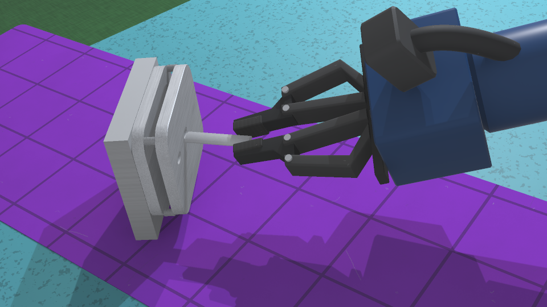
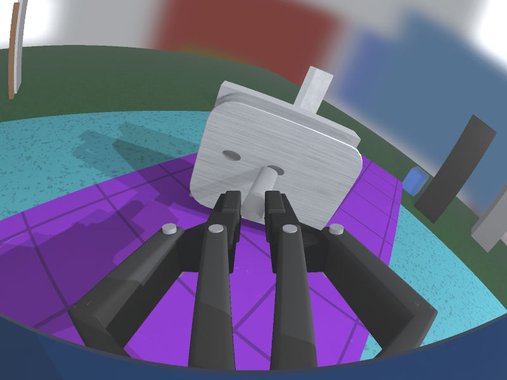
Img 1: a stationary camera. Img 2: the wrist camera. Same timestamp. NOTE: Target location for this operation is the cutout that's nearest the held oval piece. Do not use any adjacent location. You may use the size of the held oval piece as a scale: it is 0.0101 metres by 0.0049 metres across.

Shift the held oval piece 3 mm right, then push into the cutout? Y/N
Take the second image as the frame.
No. Tilt the held oval piece's back end 11° right and 5° away from the camera, pivoting on its tip. Then make that move, and slide it straight in.

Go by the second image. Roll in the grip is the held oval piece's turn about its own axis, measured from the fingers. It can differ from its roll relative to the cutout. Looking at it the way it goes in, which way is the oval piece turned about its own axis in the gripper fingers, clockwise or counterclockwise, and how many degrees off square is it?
19° clockwise

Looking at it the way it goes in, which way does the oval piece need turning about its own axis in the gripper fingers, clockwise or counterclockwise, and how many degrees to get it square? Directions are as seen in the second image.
19° counterclockwise
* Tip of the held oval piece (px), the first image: (187, 137)
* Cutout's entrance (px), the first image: (185, 133)
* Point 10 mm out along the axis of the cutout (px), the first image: (200, 132)
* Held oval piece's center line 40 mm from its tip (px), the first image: (243, 141)
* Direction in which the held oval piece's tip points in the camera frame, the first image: [-0.96, -0.07, 0.28]
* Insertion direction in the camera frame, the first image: [-0.99, 0.05, 0.12]
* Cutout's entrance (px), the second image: (275, 170)
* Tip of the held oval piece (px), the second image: (269, 171)
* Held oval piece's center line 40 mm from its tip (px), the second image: (252, 209)
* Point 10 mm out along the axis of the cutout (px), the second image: (275, 179)
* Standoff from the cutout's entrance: 1 mm
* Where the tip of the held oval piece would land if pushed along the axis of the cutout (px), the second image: (269, 170)
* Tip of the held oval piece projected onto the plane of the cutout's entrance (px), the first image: (185, 137)

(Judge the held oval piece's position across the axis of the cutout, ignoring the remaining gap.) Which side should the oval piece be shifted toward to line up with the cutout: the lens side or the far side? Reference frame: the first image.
the far side

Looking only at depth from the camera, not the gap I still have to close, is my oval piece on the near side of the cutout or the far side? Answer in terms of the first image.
It's on the near side.
